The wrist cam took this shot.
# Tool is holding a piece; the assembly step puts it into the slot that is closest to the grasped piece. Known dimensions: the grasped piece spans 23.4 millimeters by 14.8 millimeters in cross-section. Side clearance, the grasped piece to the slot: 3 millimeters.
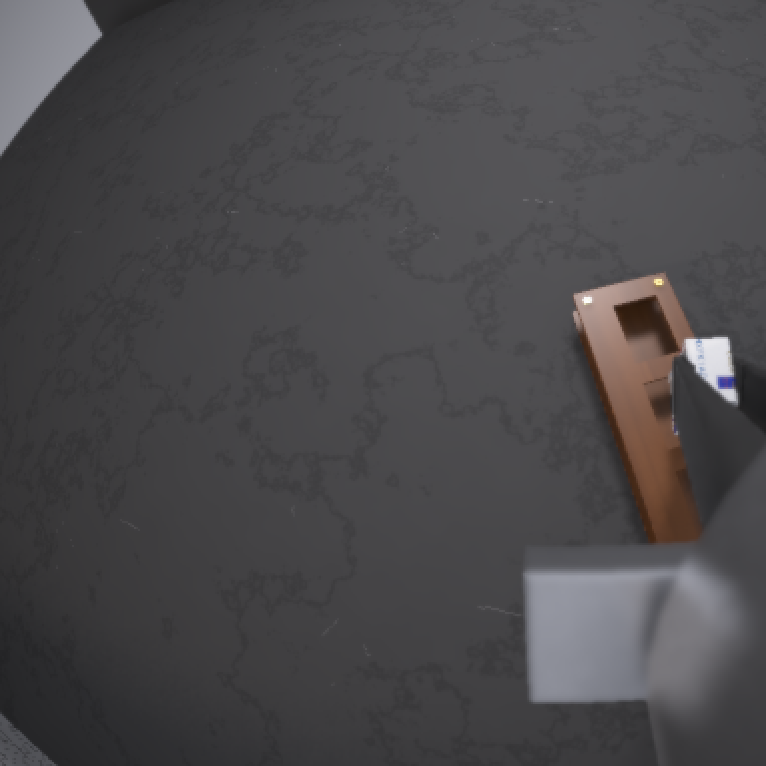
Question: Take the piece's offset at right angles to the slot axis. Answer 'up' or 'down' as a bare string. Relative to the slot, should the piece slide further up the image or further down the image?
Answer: up
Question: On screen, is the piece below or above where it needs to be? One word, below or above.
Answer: below
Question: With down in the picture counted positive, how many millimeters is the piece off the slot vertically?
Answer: 4 mm
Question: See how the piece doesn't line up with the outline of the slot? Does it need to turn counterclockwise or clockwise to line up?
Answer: counterclockwise
